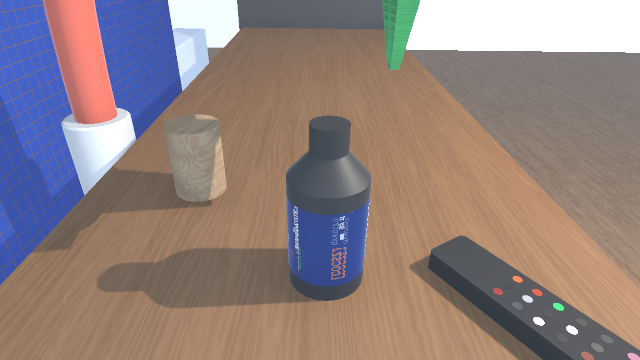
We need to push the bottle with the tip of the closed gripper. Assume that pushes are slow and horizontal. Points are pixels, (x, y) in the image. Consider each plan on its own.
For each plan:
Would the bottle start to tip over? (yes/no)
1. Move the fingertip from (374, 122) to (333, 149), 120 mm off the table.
yes
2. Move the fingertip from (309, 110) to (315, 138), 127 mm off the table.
yes
